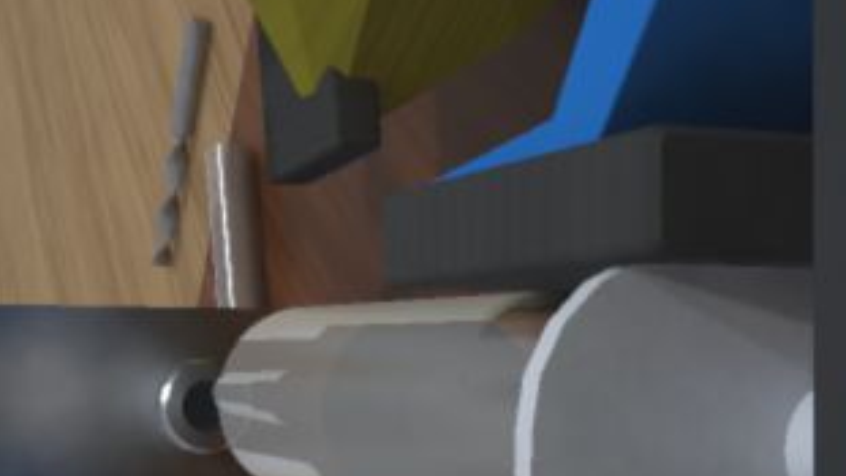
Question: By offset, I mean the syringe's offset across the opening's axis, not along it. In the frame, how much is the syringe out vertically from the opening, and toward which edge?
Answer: 1.6 mm, toward the top edge
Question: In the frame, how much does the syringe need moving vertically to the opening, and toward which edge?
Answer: 1.6 mm, toward the bottom edge
